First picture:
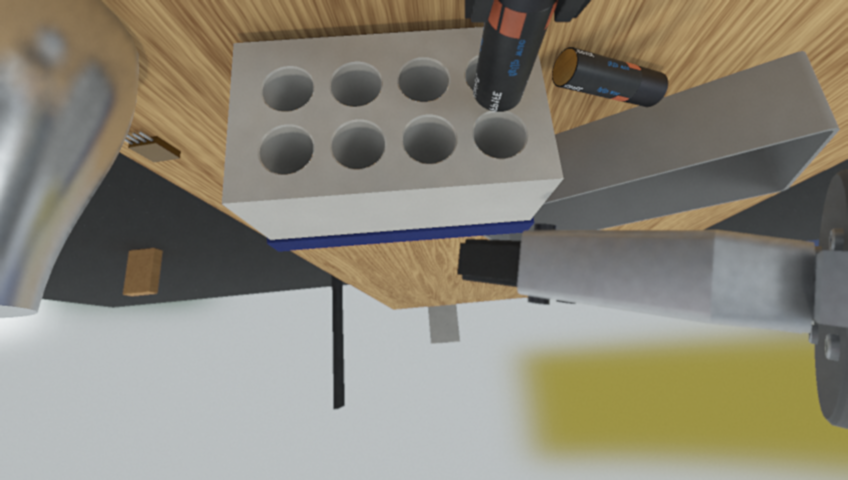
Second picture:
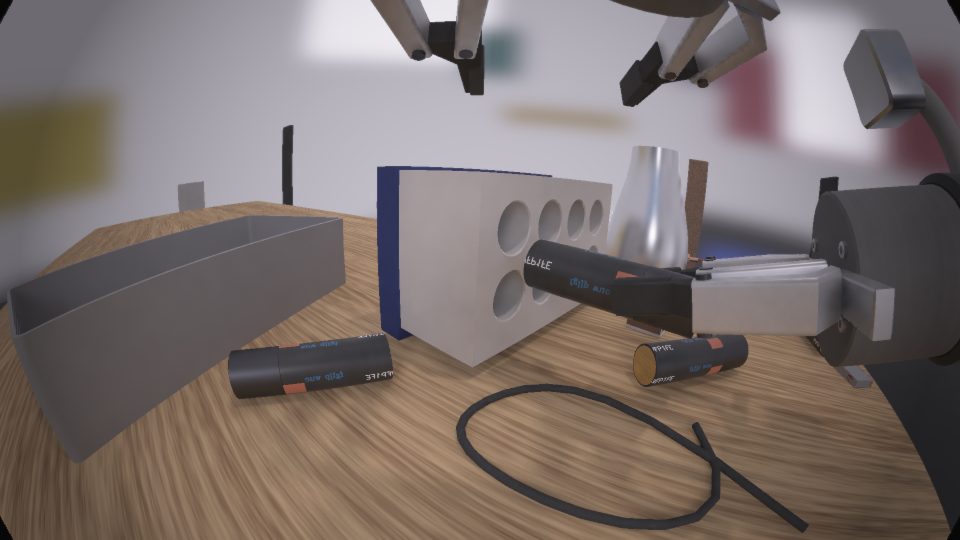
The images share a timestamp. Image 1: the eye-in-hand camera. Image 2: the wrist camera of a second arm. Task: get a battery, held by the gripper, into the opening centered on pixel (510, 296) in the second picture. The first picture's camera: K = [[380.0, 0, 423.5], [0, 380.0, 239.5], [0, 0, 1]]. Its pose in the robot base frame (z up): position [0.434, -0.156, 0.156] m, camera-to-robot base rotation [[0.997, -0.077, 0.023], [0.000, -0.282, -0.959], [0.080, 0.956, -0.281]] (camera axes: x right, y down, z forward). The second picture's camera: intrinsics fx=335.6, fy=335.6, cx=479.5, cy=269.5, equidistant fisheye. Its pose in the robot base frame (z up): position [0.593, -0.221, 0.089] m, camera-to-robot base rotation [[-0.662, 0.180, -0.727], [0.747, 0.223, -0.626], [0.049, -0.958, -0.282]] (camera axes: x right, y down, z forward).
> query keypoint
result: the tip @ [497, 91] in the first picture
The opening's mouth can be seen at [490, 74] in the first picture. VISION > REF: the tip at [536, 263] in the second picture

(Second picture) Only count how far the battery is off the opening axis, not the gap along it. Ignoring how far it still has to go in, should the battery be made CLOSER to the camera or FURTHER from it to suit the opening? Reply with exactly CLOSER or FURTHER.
FURTHER
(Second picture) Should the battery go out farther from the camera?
Yes
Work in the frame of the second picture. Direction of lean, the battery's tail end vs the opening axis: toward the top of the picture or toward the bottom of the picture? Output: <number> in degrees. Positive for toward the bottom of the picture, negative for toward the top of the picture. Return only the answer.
1
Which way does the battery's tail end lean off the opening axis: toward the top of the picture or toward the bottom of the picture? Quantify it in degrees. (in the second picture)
down, 1°
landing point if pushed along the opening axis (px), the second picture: [515, 257]
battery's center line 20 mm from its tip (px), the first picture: [507, 55]
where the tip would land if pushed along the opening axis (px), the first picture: [492, 108]
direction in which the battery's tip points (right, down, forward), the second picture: [-0.75, -0.24, 0.62]
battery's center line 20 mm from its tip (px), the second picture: [578, 274]
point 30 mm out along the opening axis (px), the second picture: [568, 315]
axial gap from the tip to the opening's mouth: 11.4 mm
